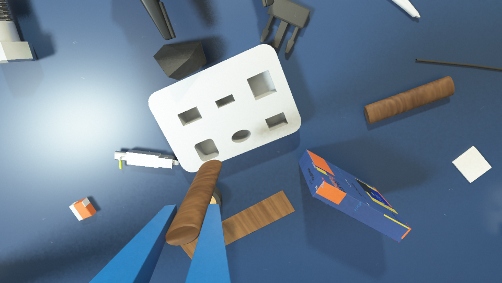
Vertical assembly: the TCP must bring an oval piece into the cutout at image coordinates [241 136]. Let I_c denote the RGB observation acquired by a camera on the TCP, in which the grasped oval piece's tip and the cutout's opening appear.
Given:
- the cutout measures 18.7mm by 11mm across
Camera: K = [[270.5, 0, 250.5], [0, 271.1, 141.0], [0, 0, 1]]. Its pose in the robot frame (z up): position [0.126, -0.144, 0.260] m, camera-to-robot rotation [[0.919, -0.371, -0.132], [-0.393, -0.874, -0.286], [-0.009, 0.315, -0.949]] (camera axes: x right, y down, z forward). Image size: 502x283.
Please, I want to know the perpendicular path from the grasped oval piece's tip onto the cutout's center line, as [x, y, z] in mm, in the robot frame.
[21.5, -0.8, 0.0]

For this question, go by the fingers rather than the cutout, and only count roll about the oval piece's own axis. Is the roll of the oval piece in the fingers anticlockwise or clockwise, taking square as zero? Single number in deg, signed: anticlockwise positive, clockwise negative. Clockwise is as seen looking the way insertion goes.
23.8

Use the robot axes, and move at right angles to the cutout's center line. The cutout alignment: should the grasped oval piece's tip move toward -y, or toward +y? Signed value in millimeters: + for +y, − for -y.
-0.8

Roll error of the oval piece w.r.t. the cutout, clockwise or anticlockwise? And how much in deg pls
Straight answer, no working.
2.1° anticlockwise

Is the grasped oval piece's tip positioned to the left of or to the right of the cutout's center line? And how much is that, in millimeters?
17.2 mm left

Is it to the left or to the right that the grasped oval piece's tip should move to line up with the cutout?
right

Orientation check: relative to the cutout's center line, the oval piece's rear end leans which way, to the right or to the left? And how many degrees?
1.1° left

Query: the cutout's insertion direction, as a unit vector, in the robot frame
[0.00, 0.00, -1.00]

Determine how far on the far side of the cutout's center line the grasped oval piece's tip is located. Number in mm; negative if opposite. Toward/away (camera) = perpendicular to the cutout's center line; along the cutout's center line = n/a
12.8

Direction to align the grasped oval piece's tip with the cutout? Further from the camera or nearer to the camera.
nearer

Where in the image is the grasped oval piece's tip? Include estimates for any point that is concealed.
[210, 167]

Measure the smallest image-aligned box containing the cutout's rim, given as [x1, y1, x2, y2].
[231, 129, 250, 142]

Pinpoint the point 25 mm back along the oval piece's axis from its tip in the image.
[204, 183]

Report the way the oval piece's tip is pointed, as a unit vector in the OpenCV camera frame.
[0.03, -0.33, 0.95]

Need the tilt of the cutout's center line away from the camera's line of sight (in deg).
17.4

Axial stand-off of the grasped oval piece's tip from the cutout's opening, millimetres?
Hard to tell from this far: probably 40 to 65 mm. A closer look would settle it.

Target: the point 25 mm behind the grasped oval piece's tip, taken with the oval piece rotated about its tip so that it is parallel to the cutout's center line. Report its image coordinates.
[205, 182]

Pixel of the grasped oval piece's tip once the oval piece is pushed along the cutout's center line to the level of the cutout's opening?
[219, 144]
